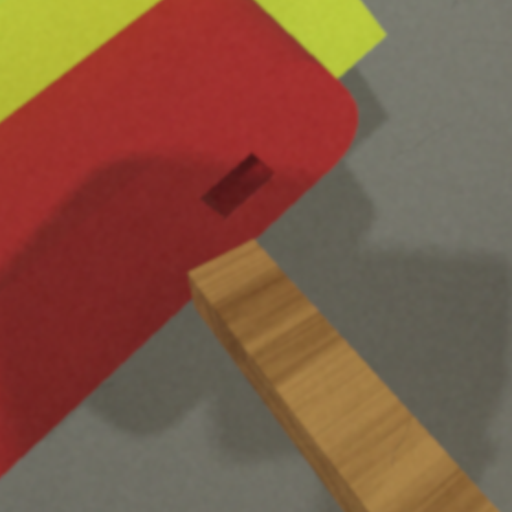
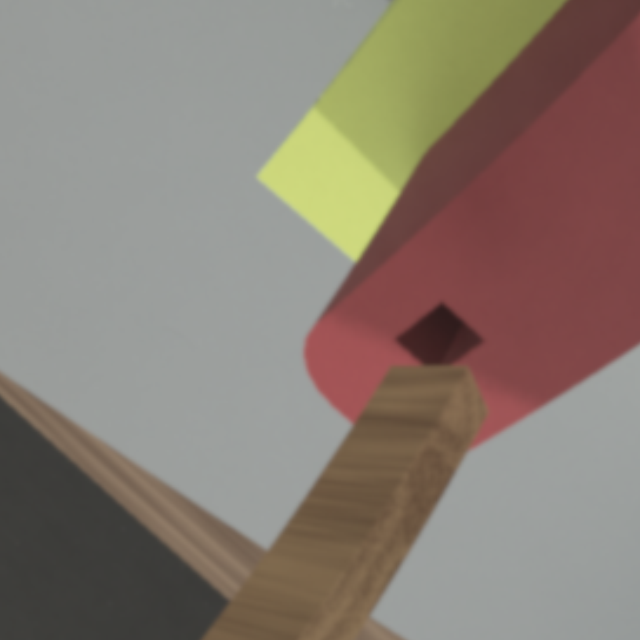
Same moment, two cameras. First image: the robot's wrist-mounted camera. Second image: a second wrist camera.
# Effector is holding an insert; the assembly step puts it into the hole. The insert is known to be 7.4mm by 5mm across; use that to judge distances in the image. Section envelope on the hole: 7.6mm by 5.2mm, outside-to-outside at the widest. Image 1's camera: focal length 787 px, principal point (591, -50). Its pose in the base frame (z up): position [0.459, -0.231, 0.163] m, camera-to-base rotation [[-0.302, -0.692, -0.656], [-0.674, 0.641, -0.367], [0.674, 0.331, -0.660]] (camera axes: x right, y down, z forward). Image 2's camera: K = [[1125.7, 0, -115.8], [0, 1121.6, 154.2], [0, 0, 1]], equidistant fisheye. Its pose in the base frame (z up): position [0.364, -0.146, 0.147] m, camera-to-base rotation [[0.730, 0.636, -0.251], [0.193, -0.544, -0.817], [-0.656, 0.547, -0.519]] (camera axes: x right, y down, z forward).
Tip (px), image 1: (224, 272)
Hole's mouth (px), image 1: (238, 186)
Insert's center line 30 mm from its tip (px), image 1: (369, 450)
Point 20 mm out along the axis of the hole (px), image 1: (308, 283)
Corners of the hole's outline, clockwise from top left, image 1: (199, 199), (252, 153), (275, 174), (226, 219)
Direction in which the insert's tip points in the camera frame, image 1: [-0.73, -0.28, 0.63]
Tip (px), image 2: (439, 388)
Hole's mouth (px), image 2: (438, 340)
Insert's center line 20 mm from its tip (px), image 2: (315, 586)
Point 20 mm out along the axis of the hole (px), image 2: (342, 506)
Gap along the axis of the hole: 9.8 mm
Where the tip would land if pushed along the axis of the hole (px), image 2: (480, 309)
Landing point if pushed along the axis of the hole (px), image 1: (195, 224)

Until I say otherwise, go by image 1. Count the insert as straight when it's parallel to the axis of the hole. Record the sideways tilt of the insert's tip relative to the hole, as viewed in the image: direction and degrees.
Left, 5°

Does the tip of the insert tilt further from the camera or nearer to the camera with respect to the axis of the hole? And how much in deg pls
Further, 1°

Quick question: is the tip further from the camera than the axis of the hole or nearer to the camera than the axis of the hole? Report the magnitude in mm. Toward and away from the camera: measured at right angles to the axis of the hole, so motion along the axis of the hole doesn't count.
Further, 1.3 mm

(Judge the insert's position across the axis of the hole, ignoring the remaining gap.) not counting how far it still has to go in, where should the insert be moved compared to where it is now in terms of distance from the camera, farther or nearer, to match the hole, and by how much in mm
nearer, 1.3 mm

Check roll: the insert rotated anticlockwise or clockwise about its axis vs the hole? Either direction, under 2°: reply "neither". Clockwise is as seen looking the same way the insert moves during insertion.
Clockwise

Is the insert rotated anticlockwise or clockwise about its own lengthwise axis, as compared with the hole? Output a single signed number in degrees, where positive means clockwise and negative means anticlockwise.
29
